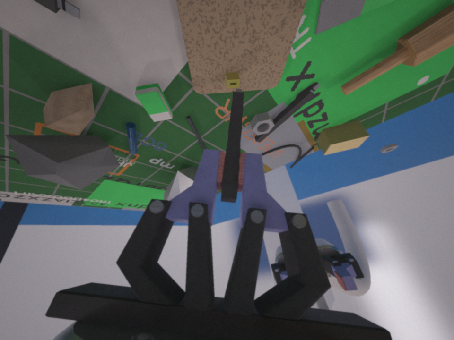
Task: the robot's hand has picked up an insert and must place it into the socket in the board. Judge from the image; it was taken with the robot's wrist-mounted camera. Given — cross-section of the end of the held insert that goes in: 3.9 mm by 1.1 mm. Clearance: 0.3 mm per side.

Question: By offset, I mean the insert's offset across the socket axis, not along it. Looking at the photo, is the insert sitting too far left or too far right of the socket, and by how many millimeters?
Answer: Too far right, 2.3 mm
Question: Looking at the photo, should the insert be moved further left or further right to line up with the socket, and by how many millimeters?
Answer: Further left, 2.3 mm
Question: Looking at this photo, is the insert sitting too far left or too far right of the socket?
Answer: It's sitting too far right.
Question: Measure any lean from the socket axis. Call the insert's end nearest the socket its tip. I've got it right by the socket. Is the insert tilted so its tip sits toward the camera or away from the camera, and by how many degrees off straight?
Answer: Tip away from the camera, 4°
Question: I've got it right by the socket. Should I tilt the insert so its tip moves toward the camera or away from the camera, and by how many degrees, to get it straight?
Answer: Tip toward the camera, 4°
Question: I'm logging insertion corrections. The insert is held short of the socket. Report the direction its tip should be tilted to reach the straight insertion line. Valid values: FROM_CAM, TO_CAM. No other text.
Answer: TO_CAM
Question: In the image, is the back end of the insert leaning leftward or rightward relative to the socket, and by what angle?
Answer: Leftward, 13°
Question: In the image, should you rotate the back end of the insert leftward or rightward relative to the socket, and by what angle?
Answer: Rightward, 13°
